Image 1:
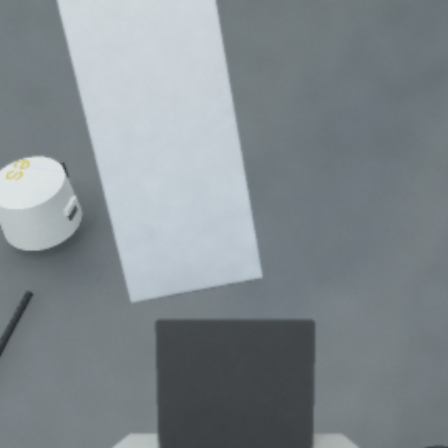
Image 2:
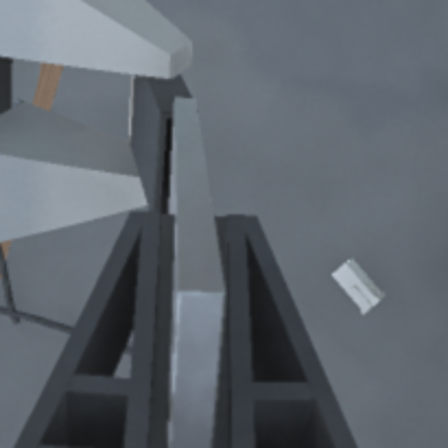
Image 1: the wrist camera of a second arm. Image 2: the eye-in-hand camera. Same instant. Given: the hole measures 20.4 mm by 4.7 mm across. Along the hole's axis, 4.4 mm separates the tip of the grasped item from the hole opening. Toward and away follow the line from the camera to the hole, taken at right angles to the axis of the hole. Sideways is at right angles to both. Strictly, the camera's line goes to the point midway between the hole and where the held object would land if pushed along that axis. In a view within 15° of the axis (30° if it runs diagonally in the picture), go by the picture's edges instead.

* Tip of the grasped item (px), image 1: [197, 289]
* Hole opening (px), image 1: [235, 319]
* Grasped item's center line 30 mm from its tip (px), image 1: [151, 65]
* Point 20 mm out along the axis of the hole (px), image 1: [235, 180]
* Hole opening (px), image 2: [175, 168]
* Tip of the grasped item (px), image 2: [182, 150]
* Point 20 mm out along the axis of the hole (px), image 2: [195, 218]
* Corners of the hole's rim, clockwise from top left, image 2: [166, 118], [191, 118], [183, 214], [159, 215]
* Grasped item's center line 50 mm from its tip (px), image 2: [187, 243]
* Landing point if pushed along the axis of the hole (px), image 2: [178, 140]
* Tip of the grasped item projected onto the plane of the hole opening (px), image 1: [197, 319]

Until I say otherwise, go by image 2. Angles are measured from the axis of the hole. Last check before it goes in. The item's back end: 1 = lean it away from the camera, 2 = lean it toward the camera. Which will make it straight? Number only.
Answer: 1

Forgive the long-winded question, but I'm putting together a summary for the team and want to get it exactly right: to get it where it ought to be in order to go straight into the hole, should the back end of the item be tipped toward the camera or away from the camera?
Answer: Away

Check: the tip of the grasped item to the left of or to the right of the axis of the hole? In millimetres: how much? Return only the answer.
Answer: Right, 2.4 mm

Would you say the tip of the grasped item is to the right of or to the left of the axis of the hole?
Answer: Right

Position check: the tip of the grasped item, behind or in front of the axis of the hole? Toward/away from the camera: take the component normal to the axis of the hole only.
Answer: In front

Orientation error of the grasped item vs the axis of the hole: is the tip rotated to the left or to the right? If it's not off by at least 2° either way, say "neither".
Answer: Right

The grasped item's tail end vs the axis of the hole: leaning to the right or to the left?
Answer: Left

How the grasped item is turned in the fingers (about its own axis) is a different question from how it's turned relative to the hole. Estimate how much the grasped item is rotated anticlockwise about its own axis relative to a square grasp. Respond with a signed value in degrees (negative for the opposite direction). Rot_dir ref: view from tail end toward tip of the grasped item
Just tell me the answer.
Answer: 0.5
